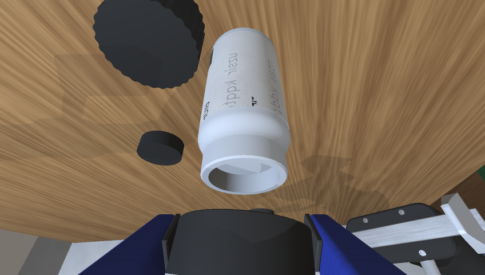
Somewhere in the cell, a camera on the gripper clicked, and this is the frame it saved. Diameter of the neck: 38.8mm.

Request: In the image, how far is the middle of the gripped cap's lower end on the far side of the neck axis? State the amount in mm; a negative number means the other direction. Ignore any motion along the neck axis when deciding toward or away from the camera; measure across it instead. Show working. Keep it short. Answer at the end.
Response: Leading end at (244, 227), neck at (244, 179)
Gap along the axis ≈ 21.7 mm
Pushed straight on, it lands at (244, 172)
Its miss has a component of 7.1 px nearer to the camera
Scale that way ≈ 1.02 px/mm
Offset = 7.1 / 1.02 = 7.0 mm
Answer: -7.0

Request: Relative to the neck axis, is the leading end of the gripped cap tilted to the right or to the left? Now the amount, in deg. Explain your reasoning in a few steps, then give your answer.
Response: Leading end at (244, 227)
10 mm back along its center line: (241, 260)
If it were straight, that would be at (244, 260)
The difference has a component of 2.8 px to the left
At about 3.06 px/mm, that's 2.8 / 3.06 = 0.9 mm
Its rear end leans asin(0.9 / 10) = 5° that way, so its leading end points to the right
Answer: 5° right

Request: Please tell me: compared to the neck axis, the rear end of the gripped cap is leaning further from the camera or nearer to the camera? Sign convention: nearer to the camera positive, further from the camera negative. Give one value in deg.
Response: -1
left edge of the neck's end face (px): (202, 179)
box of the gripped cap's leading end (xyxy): [180, 208, 311, 239]
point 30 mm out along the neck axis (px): (244, 257)
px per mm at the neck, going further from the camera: 1.0
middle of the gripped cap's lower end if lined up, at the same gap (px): (244, 232)
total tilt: 5°
